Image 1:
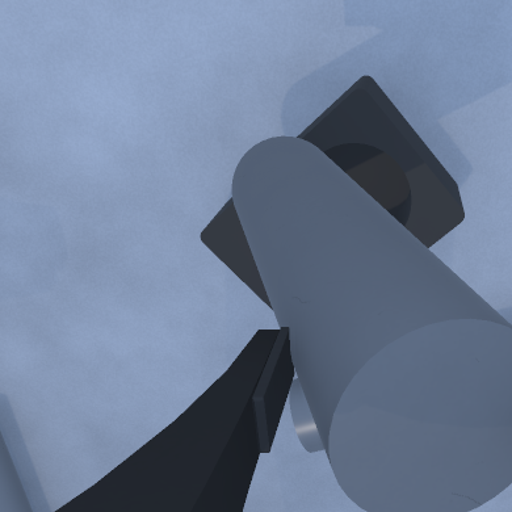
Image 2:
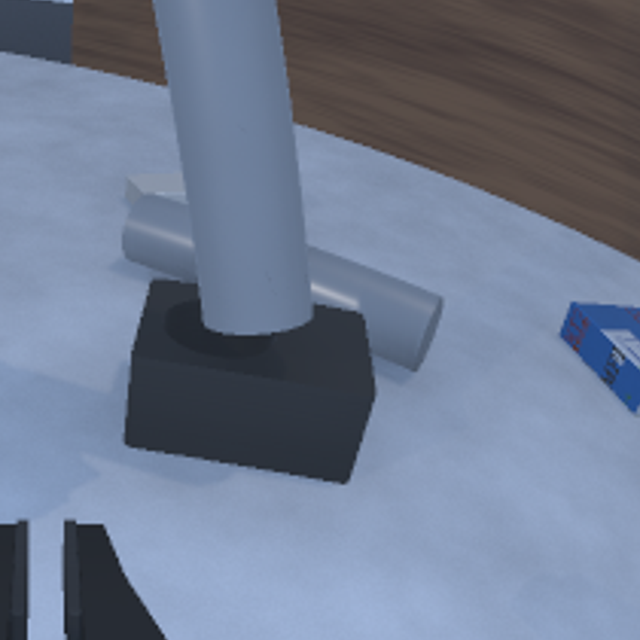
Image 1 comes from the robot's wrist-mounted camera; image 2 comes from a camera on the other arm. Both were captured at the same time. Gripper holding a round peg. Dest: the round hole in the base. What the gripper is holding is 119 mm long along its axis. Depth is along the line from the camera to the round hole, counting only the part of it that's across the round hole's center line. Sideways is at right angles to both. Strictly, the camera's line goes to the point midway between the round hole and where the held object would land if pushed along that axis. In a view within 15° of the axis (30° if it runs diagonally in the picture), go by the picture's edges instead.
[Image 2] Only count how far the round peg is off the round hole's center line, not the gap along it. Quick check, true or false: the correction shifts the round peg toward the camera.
False

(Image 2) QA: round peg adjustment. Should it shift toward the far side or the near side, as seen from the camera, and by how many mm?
Far side, 16 mm

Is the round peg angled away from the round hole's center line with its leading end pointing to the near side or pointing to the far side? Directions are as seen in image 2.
Near side

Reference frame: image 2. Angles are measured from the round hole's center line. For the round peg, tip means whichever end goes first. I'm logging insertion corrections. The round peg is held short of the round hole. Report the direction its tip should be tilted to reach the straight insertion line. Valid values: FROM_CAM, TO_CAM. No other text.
FROM_CAM

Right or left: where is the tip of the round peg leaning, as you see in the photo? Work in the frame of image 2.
right

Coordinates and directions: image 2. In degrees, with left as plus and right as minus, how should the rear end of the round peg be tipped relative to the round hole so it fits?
-15°
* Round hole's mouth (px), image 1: (355, 200)
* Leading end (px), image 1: (286, 191)
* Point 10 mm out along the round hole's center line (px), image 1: (353, 210)
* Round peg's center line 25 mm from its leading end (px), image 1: (303, 216)
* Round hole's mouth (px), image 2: (219, 327)
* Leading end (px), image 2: (258, 316)
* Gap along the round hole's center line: 14 mm
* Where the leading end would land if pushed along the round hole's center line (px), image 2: (249, 362)
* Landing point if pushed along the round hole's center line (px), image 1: (294, 178)

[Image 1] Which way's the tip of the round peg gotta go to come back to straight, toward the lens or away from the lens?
Toward

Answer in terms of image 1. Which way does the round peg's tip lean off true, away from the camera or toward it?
Away
